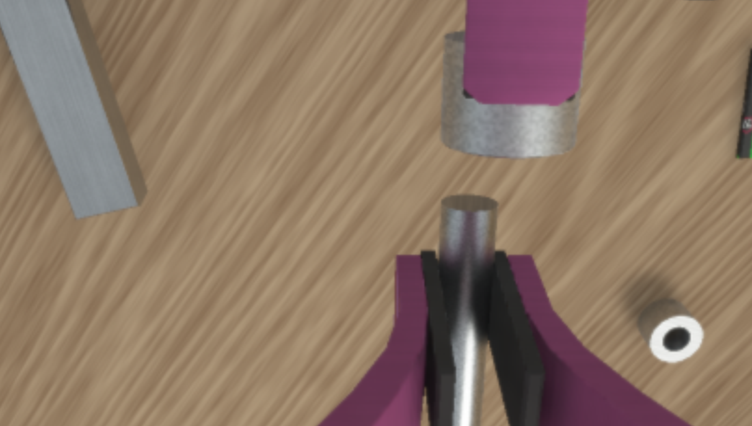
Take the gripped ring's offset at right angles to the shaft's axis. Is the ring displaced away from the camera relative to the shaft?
No

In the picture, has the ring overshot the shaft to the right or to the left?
It has overshot to the right.

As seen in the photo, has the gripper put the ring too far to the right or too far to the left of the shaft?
It has put it too far to the right.
